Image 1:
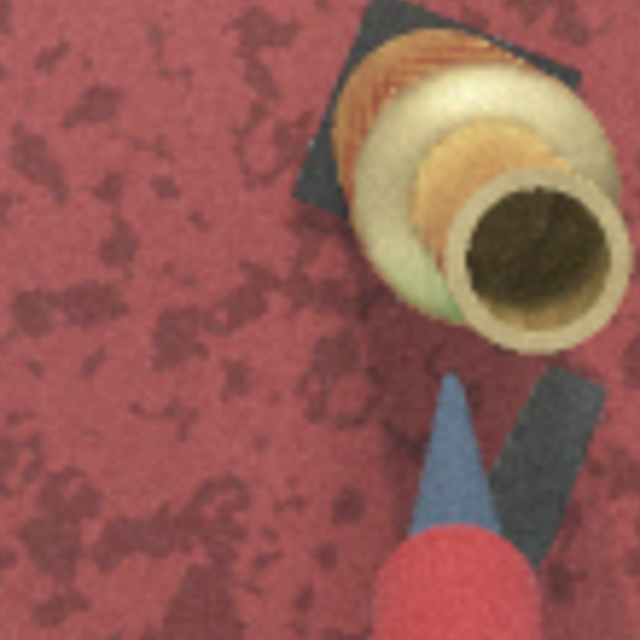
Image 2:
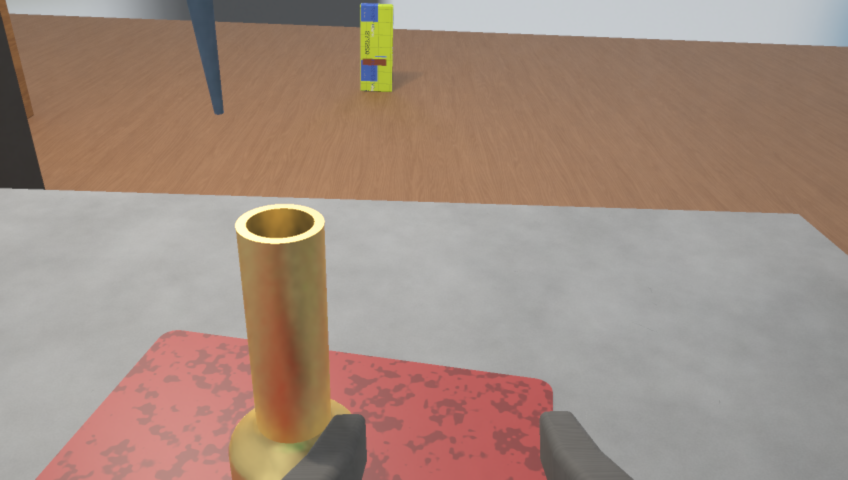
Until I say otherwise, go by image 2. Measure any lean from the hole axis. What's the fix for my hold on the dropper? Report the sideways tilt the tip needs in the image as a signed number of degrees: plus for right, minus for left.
-3°

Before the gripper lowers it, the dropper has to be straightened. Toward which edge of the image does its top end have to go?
Right

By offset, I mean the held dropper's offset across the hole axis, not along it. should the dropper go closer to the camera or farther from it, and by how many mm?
farther from the camera, 8 mm

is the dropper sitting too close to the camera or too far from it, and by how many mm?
too close to the camera, 8 mm

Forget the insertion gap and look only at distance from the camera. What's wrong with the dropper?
Too close to the camera.

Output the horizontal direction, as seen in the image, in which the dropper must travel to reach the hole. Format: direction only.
right

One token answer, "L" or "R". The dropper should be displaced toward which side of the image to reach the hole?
R

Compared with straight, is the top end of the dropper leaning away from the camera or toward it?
Toward
